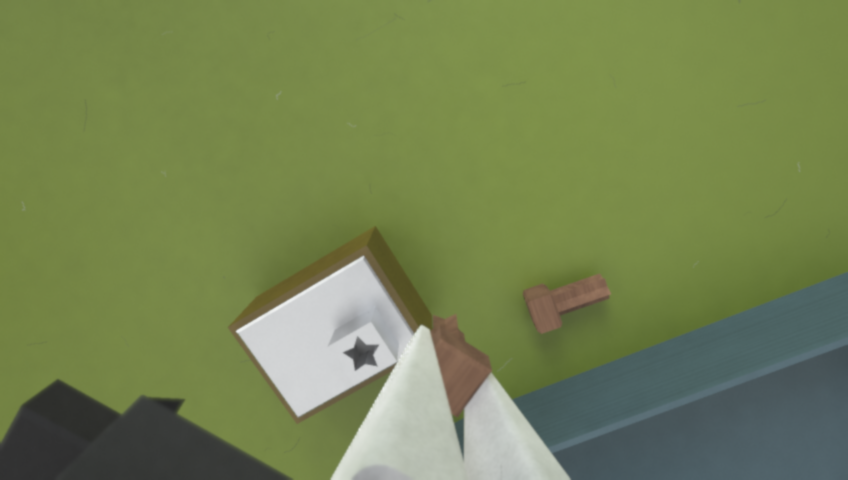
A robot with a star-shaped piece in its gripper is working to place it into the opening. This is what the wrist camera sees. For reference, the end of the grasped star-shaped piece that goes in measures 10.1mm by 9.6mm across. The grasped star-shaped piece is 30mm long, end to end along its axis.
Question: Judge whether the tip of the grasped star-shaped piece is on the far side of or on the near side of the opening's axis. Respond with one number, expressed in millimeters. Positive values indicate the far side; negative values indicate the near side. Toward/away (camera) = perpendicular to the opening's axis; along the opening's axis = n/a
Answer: -18.6

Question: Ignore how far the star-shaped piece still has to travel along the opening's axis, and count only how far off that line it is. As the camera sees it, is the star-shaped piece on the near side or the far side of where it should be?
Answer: the near side

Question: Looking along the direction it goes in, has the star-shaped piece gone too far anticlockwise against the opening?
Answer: Yes

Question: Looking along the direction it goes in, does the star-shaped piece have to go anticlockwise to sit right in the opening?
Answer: No

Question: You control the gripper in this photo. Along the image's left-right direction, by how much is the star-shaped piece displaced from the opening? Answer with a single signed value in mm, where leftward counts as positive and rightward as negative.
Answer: -22.9 mm

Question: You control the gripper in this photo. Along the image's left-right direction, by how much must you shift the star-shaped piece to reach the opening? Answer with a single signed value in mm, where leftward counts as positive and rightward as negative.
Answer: +22.9 mm
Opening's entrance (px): (362, 354)
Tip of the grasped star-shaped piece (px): (445, 329)
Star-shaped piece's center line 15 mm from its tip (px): (447, 352)
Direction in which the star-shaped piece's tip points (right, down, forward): [0.01, -0.22, 0.98]
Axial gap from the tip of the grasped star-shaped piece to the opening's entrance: 19.0 mm
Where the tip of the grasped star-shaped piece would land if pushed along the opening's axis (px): (443, 305)
